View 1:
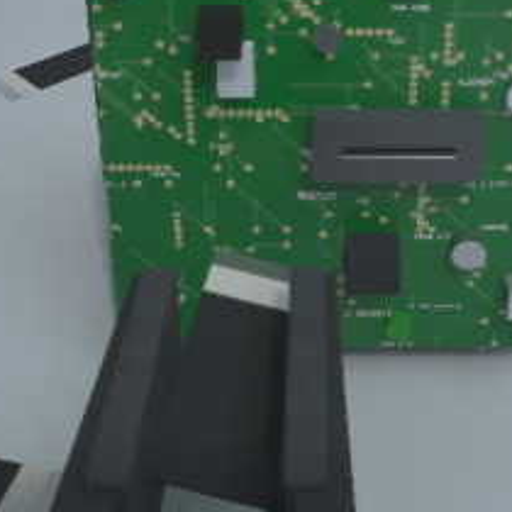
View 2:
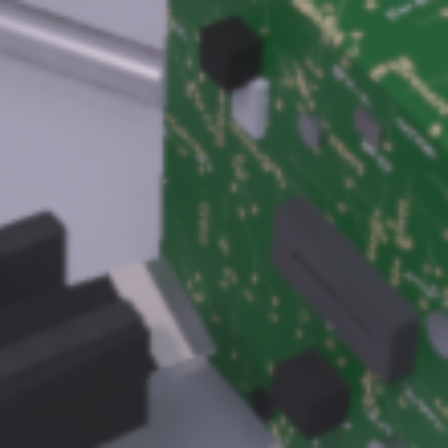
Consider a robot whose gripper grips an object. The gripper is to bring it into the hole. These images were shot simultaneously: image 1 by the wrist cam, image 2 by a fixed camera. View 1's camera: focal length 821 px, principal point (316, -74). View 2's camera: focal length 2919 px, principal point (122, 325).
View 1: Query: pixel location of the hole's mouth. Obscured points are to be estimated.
(398, 152)
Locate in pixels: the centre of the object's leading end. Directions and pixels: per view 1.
(269, 263)
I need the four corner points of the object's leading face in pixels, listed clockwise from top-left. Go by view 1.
(217, 248), (323, 275), (322, 278), (217, 251)
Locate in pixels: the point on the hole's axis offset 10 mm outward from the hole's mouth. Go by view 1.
(403, 186)
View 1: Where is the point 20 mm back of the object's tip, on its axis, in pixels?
(248, 353)
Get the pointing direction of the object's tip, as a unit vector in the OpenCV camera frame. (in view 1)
[0.11, -0.32, 0.94]
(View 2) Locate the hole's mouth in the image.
(329, 294)
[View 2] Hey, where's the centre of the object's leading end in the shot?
(190, 303)
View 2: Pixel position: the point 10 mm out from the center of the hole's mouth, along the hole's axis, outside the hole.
(274, 317)
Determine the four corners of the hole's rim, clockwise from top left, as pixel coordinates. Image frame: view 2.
(292, 251), (368, 331), (368, 339), (292, 258)
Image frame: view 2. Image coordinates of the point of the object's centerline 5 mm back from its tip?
(162, 312)
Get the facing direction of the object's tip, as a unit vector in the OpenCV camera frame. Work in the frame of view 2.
[0.91, -0.28, 0.31]
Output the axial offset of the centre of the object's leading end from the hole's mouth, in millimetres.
9.7
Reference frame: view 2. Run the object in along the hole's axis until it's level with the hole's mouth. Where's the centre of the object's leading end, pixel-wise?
(241, 282)
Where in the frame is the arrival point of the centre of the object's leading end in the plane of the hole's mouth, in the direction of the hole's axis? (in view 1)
(272, 227)
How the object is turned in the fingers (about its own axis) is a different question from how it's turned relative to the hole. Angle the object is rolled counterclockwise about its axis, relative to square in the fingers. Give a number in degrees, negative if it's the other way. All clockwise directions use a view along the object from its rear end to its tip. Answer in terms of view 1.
-12
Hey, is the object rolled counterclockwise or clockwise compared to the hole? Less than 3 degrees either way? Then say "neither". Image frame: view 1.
clockwise
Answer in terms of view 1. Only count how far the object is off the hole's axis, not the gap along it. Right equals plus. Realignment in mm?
23.9 mm
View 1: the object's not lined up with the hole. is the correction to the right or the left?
to the right
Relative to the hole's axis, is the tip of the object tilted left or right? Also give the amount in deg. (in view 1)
7 degrees right
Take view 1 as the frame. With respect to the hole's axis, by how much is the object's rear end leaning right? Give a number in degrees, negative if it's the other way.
-7
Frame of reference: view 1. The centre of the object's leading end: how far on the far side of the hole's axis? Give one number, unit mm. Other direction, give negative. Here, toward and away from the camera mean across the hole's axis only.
15.7
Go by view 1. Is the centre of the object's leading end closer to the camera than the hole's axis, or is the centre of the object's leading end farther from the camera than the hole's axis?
farther
